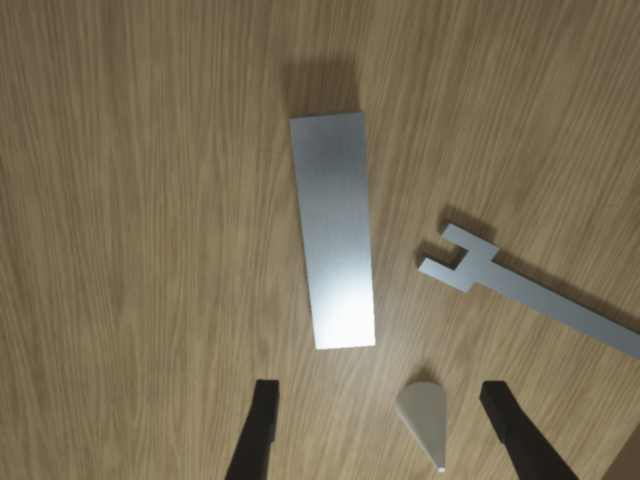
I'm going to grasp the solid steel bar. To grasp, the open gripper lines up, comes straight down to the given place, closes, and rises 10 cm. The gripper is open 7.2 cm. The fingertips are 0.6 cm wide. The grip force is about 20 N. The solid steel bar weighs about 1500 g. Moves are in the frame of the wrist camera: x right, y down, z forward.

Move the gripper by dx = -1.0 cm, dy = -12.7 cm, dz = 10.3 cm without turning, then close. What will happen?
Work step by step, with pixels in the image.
Open fingertips: (280, 120) and (396, 121)
Their height above the table: 1.5 cm
Way in: clear.
The fingers overlap it by 1.0 cm from their tips.
Width at the pads: 4.5 cm
Once gripped, the pads press on it head-on.
Weight: about 1500 g
Center of mass: (336, 238), 8.2 cm horizontally from the middle of where it's gripped
That's more twist than the pads can resist.
Answer: It swings in the fingers, since they grip too far from its center of mass.

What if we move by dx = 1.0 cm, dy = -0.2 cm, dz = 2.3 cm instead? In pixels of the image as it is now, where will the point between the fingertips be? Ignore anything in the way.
(394, 364)

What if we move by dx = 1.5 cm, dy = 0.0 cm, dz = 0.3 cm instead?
(421, 386)

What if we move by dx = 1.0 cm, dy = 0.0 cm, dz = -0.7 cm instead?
(411, 397)
